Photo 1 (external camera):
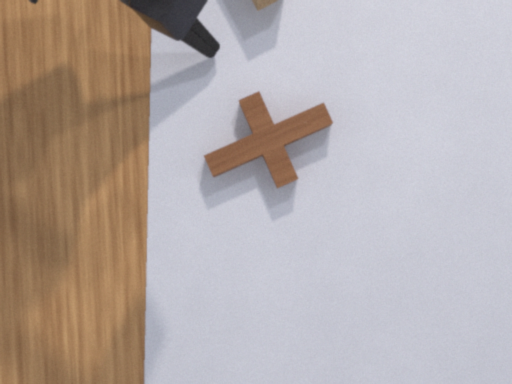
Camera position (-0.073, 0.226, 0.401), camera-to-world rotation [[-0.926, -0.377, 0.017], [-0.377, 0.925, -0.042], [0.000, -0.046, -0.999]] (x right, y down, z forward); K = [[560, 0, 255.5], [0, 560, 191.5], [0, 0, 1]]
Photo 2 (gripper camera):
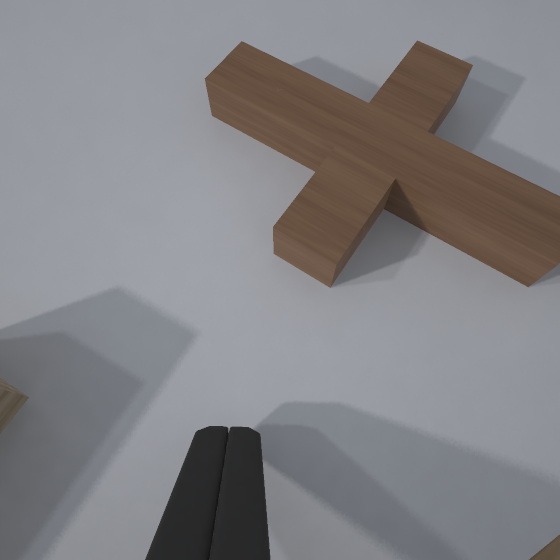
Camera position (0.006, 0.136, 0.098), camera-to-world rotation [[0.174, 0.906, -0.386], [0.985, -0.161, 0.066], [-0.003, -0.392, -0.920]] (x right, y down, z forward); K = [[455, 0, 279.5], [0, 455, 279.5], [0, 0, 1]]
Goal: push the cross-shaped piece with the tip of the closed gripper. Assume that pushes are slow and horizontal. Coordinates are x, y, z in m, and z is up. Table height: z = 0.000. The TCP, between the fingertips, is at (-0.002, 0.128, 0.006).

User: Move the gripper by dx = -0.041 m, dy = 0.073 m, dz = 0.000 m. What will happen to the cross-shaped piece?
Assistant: It slides, and turns counterclockwise by about 20° (seen from above).

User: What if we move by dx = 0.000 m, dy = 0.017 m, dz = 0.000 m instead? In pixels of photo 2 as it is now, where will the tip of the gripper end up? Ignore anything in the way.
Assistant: (317, 421)
